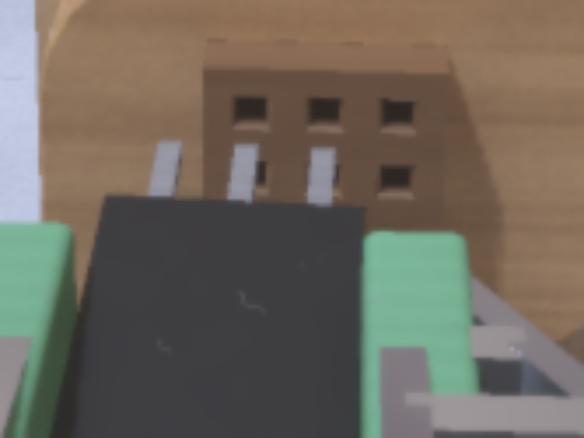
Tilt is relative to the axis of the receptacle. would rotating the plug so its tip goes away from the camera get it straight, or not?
yes

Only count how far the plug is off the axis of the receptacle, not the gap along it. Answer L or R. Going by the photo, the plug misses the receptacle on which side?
L

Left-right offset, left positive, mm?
5.1 mm
